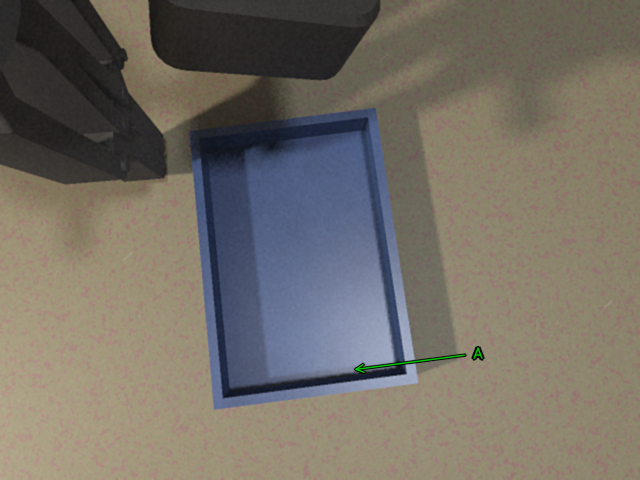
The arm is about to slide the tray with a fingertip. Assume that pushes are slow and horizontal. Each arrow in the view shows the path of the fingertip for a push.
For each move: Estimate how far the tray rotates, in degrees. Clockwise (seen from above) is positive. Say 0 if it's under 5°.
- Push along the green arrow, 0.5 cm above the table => 20
